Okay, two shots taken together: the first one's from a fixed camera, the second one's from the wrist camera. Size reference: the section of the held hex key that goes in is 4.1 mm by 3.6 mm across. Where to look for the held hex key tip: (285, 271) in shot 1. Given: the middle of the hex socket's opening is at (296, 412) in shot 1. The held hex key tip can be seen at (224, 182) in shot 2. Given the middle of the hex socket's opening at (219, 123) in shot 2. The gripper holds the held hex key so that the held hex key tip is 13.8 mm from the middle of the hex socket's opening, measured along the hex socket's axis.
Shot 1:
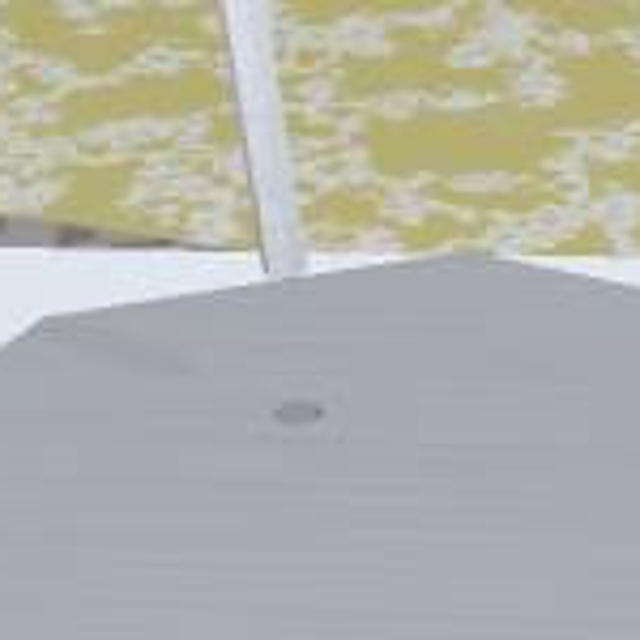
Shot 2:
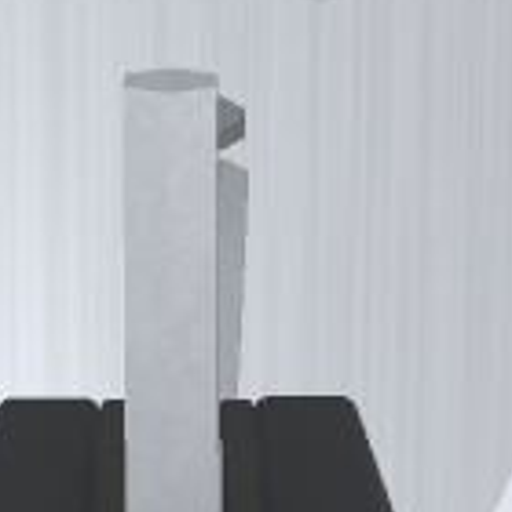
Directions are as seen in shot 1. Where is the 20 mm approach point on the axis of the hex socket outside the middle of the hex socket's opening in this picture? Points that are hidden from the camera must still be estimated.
(279, 206)
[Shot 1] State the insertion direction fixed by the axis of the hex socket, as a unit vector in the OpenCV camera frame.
[0.07, 0.92, 0.39]
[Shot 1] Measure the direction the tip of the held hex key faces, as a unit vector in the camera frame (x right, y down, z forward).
[0.14, 0.90, 0.42]
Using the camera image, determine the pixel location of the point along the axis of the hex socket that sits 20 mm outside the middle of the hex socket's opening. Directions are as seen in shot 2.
(226, 211)
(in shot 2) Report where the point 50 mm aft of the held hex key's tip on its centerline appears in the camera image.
(199, 456)
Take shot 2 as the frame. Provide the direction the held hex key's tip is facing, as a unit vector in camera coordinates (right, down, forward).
[0.05, -0.12, 0.99]
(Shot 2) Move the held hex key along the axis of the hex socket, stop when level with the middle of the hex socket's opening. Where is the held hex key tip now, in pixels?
(219, 124)
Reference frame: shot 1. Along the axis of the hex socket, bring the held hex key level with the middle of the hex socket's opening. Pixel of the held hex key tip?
(297, 412)
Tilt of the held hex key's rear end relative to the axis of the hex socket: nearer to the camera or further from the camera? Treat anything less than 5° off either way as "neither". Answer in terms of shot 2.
neither
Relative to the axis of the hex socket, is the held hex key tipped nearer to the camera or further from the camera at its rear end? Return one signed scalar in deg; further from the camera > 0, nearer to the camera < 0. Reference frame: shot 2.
-4
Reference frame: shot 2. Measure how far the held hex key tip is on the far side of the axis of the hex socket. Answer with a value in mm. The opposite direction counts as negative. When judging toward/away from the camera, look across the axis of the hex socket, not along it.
0.1
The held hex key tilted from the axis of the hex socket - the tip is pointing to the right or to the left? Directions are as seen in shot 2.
right
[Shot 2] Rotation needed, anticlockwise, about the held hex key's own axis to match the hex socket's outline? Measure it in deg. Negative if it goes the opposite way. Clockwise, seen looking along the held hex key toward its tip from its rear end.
0
